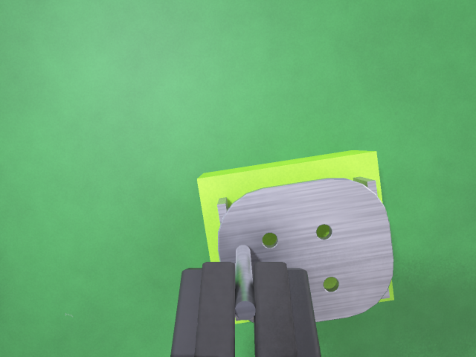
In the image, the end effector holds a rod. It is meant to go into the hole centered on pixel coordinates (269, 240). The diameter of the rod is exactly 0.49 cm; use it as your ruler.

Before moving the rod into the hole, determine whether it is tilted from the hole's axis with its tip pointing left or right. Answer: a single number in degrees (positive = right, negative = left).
1
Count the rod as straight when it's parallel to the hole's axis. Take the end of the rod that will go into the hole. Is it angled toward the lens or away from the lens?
Toward the lens
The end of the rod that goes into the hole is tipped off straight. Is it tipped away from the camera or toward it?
toward
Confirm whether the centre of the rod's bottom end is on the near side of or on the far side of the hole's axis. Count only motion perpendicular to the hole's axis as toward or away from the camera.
Far side
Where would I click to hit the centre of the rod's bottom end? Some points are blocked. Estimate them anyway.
(243, 251)
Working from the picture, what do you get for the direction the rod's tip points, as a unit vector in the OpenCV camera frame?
[0.00, -0.17, 0.99]
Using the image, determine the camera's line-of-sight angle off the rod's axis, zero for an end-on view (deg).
21 degrees
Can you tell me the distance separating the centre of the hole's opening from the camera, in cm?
12.9 cm
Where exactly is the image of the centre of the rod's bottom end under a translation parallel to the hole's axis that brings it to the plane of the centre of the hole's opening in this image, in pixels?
(242, 249)
